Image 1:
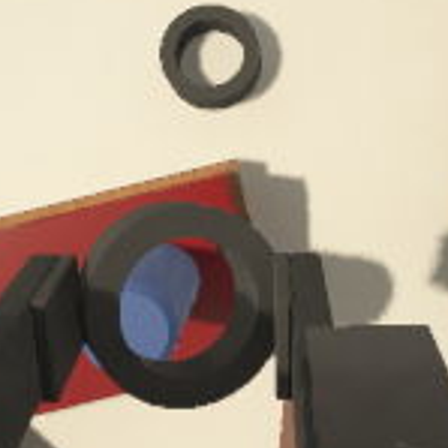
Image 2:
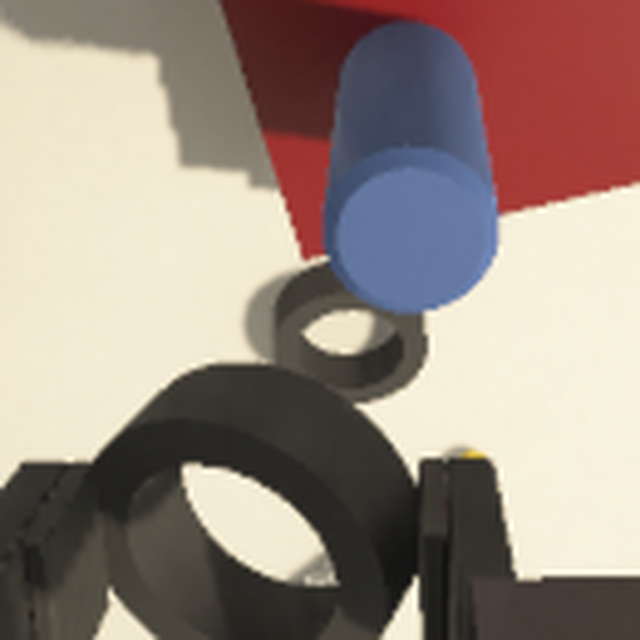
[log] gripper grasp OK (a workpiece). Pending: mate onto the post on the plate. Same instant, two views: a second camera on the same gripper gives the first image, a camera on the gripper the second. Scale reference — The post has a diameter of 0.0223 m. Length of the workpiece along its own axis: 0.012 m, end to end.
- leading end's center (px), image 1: (173, 296)
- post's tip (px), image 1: (127, 332)
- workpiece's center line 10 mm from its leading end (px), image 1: (188, 306)
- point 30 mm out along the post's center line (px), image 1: (98, 374)
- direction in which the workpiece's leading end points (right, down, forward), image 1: [-0.39, -0.11, 0.91]
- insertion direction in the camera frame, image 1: [-0.03, -0.15, 0.99]
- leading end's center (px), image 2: (280, 498)
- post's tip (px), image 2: (411, 239)
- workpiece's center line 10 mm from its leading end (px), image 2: (236, 554)
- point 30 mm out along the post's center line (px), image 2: (413, 357)
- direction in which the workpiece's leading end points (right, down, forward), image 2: [0.34, -0.53, 0.78]
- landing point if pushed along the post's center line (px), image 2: (300, 349)
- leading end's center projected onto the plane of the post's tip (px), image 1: (190, 263)

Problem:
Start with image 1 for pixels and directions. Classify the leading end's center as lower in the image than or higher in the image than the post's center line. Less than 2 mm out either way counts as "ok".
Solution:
higher

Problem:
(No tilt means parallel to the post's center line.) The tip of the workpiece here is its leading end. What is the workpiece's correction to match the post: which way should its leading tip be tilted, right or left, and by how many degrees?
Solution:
Right, 21 degrees
